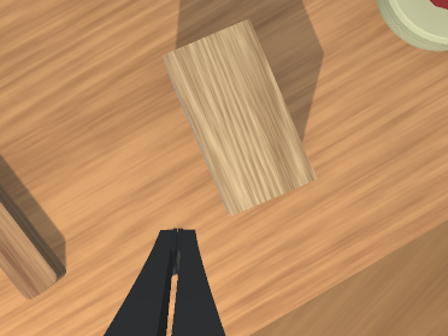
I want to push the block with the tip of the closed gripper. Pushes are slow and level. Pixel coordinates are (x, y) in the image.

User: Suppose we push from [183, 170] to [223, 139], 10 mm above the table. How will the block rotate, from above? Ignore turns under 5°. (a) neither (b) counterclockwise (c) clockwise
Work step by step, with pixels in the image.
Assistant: In the image, it goes mostly right.
The center of mass is at [236, 125]. Projected to the push's height, it's at [233, 130].
The push's line passes through the center of mass.
Pushing right, through the center of mass, slides it with almost no turn.
Answer: a
